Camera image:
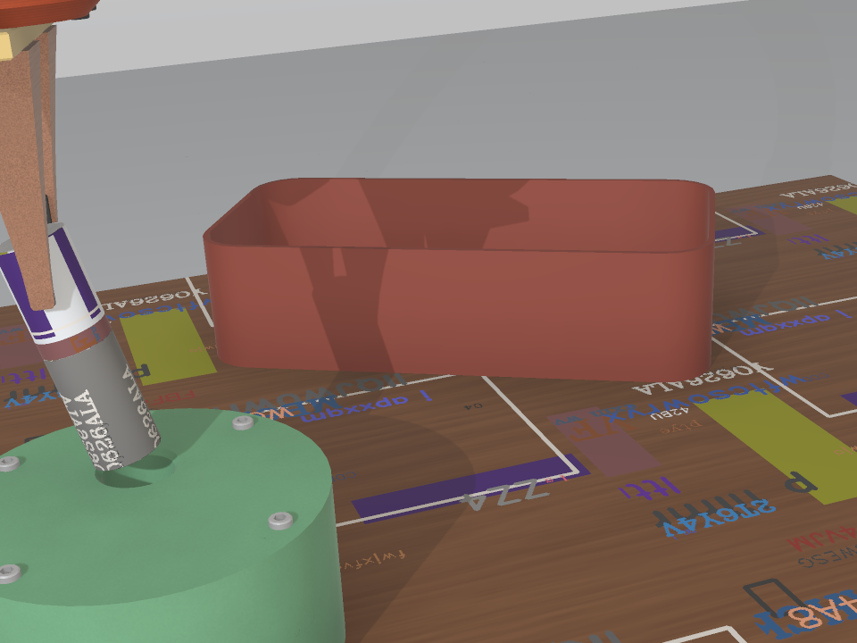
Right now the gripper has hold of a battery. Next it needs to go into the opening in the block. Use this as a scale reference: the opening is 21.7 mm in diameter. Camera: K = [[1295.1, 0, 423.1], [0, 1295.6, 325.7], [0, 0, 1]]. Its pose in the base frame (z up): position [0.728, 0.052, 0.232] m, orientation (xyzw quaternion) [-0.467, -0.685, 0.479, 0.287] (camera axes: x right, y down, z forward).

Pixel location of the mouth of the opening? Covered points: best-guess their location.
(137,467)
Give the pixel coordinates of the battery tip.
(128,452)
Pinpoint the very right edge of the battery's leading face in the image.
(161,438)
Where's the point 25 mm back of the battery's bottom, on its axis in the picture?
(93,378)
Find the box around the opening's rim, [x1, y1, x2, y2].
[100, 450, 174, 485]
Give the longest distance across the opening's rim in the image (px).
74
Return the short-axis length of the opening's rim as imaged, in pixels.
33
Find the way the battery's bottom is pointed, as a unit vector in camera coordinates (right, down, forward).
[0.31, 0.88, 0.35]
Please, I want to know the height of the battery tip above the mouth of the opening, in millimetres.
5.8
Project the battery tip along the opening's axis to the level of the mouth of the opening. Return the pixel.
(130,469)
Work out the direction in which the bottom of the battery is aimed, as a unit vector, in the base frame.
[-0.10, 0.24, -0.96]
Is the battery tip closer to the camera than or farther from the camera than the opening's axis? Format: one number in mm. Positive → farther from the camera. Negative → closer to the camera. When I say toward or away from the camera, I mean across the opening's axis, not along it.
-0.8
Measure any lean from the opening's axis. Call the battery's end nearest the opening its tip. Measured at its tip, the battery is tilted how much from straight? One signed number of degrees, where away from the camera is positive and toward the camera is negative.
-4°
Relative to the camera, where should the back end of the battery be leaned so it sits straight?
Toward the camera
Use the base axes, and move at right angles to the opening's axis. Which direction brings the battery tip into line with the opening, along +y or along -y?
+y
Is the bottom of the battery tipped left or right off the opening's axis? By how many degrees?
15 deg right
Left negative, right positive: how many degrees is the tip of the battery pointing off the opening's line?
15°
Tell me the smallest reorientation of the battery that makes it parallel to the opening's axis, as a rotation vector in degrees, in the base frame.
[-14, -6, 0]
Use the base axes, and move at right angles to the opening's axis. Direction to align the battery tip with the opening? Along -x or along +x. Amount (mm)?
1.9 mm -x
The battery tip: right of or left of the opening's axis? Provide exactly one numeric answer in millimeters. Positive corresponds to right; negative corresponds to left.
-2.1
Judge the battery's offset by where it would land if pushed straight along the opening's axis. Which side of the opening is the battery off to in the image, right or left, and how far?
Left, 2.1 mm
